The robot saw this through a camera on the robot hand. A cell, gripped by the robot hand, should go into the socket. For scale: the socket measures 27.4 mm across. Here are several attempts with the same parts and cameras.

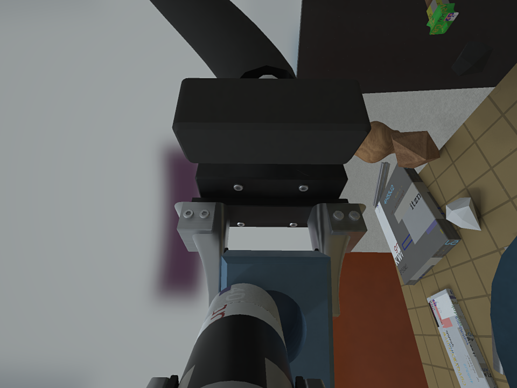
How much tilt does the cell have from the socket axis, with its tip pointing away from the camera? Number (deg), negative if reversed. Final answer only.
-6.4
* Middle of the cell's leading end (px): (243, 318)

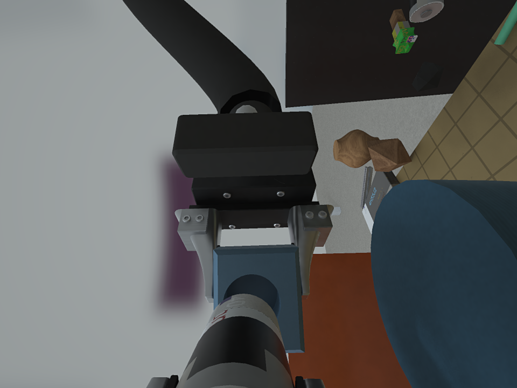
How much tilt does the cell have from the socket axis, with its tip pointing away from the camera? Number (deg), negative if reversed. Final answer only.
0.0
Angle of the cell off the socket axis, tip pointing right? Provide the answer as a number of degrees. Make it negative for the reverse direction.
0.0
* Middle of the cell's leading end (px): (243, 331)

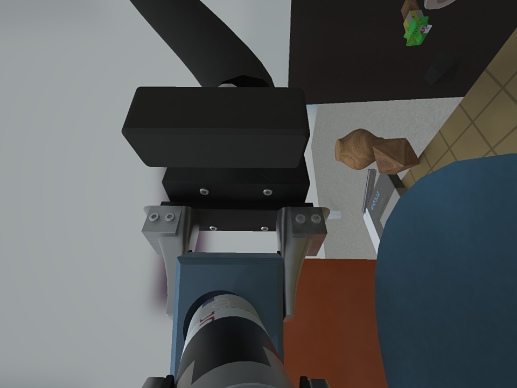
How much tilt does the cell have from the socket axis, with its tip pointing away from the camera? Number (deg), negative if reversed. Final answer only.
3.1
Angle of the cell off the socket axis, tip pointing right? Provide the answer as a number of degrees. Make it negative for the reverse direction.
-9.5
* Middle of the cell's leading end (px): (225, 332)

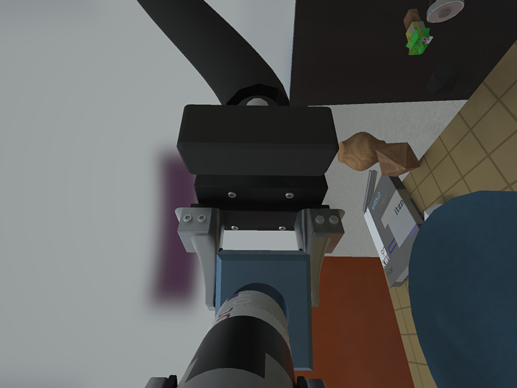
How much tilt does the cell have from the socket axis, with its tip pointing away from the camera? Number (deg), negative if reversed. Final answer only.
-2.0
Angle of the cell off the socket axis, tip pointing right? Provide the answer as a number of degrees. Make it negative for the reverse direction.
5.2
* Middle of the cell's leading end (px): (250, 327)

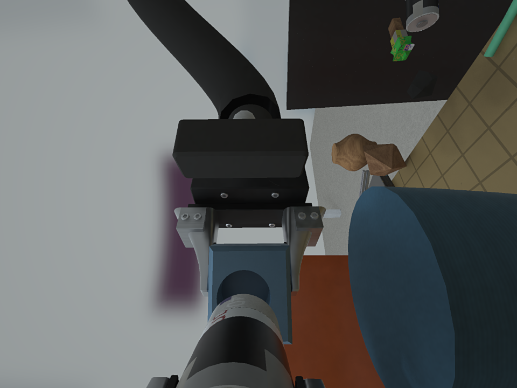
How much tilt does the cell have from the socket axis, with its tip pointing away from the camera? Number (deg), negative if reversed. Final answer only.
0.0
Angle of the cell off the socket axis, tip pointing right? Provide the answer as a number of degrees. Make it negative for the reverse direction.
0.0
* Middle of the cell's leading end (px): (243, 331)

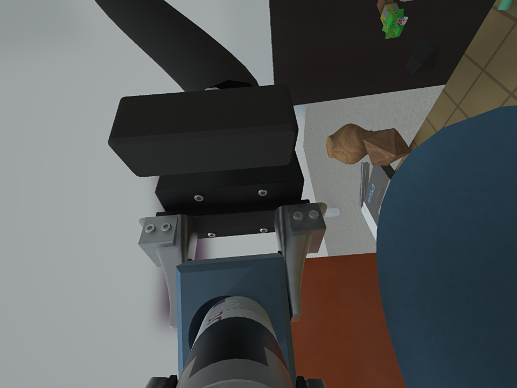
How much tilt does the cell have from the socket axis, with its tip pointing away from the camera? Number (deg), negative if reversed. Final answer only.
1.2
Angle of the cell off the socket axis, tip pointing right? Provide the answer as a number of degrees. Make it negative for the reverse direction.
-3.6
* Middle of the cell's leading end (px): (236, 334)

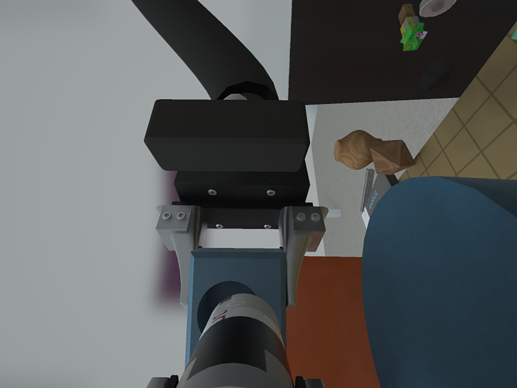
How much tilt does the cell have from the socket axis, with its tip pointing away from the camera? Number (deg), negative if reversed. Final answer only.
0.0
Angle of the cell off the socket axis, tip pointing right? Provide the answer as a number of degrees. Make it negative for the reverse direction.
0.0
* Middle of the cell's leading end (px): (243, 330)

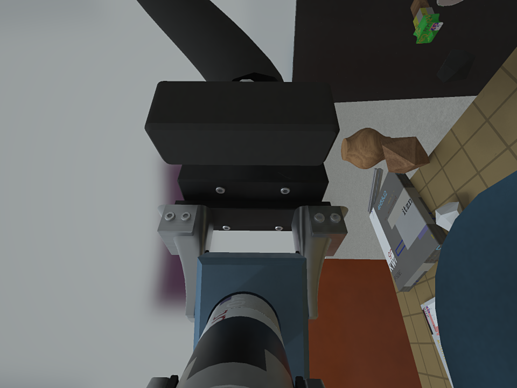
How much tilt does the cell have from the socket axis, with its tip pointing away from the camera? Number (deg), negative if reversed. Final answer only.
0.0
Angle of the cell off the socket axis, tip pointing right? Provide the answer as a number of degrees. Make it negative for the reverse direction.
0.0
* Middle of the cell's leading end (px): (243, 331)
